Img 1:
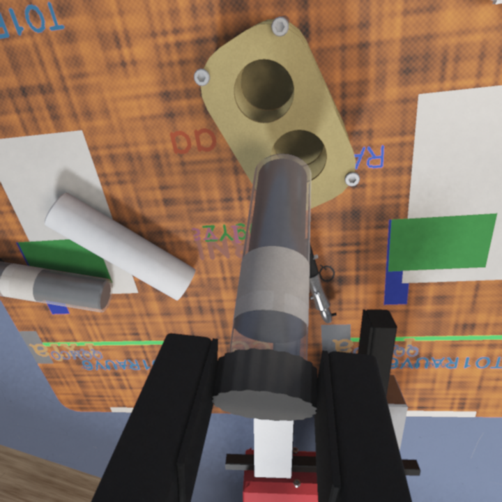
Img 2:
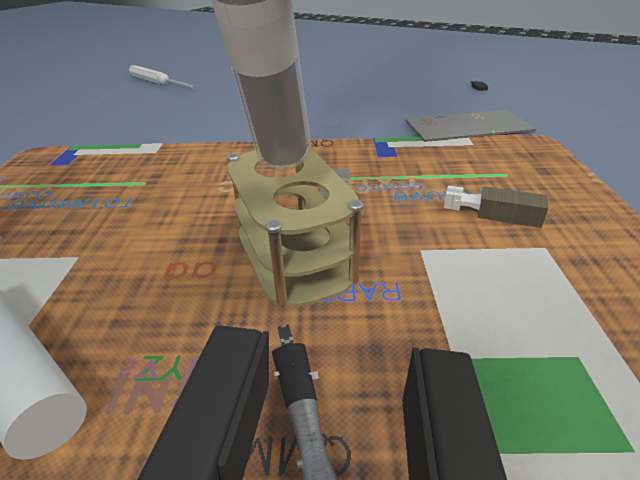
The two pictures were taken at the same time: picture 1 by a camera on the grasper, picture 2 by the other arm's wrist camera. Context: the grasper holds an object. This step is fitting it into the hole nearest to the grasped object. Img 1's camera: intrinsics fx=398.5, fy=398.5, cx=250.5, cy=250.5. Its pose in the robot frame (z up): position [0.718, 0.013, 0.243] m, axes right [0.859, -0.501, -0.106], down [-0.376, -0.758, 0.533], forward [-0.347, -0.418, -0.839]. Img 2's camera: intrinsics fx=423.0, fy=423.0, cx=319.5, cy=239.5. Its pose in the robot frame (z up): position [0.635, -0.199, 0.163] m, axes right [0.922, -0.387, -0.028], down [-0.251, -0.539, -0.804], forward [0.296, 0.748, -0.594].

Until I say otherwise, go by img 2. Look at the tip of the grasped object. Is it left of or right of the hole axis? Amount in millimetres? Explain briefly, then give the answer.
Tip at (284, 151), hole at (301, 194)
Gap along the axis ≈ 21.0 mm
Pushed straight in, it lands at (287, 194)
Its miss has a component of 13.4 px left
Scale that way ≈ 2.21 px/mm
Offset = 13.4 / 2.21 = 6.1 mm
Final answer: 6.1 mm left

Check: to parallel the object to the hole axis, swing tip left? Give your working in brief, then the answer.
Tip at (284, 151)
50 mm back along its center line: (261, 42)
If it were straight, that would be at (273, 20)
The difference has a component of 12.3 px left
At about 2.95 px/mm, that's 12.3 / 2.95 = 4.2 mm
Its rear end leans asin(4.2 / 50) = 5° that way, so its tip points right
Final answer: Yes

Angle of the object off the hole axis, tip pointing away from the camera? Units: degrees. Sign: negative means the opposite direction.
+21

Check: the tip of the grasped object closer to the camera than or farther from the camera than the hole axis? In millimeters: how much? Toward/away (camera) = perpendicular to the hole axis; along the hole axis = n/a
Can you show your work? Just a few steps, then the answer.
Img 2: tip at (284, 151), hole at (301, 194)
Img 1: tip at (282, 174), hole at (298, 157)
Let g be the gap along the axis, d the offset away from img 2's camera, and s the offset to the right in img 2
s ≈ -6.1 mm
In img 2 it looks 18.8 mm out along the axis: 0.86 g + 0.5 d + 0.01 s = 18.8
In img 1 it looks 6.5 mm out along the axis: 0.33 g - 0.93 d - 0.16 s = 6.5
Solving: g = 21.0 mm, d = 1.5 mm
Final answer: 1.5 mm farther
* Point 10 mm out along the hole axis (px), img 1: (298, 165)
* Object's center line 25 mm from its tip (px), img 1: (278, 220)
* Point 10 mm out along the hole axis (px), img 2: (300, 174)
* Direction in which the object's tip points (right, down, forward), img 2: [0.08, 0.53, 0.84]
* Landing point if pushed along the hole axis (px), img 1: (284, 157)

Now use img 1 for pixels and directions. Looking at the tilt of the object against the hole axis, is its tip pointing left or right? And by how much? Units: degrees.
0 degrees
